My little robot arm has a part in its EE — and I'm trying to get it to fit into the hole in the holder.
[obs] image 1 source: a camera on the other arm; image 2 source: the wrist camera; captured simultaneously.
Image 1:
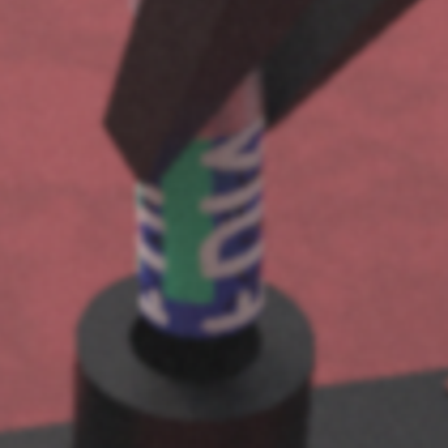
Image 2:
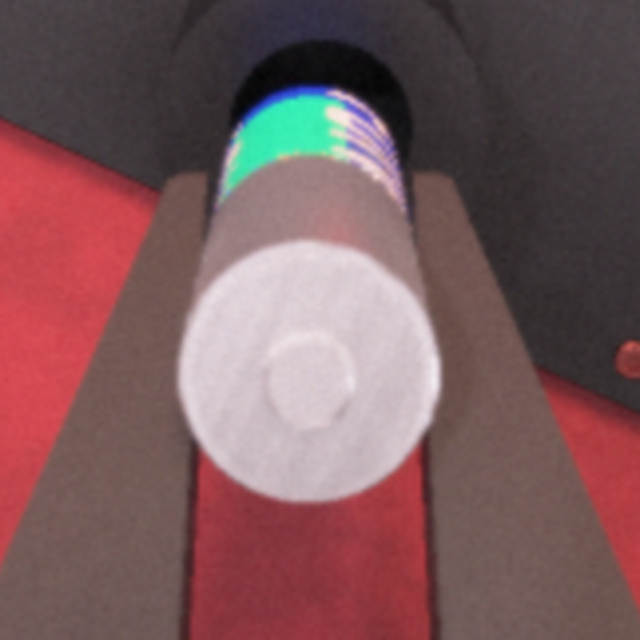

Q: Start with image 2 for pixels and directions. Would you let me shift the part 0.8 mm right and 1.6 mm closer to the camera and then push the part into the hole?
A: Not yet. Tilt the part's back end 5° farther from the camera, pivoting on its tip. Then make that move, and slide it straight in.

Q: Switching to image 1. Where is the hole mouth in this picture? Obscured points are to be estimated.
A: [195, 338]

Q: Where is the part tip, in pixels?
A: [202, 303]

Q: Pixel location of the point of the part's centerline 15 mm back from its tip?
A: [200, 193]

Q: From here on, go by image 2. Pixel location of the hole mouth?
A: [320, 129]

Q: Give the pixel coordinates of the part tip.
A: [311, 172]

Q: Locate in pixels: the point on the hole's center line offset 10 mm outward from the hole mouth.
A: [321, 165]

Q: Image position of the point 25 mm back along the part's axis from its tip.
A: [310, 253]

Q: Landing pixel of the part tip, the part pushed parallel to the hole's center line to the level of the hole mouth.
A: [311, 147]

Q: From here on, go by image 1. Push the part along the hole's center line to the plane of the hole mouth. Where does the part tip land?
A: [199, 348]

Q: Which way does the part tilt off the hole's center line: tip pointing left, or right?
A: right

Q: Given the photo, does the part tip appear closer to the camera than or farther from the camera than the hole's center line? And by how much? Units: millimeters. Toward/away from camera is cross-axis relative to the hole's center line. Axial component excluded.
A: 1.7 mm closer

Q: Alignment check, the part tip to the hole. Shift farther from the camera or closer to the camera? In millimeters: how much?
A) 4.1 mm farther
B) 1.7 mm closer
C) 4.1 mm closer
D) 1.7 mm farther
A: D
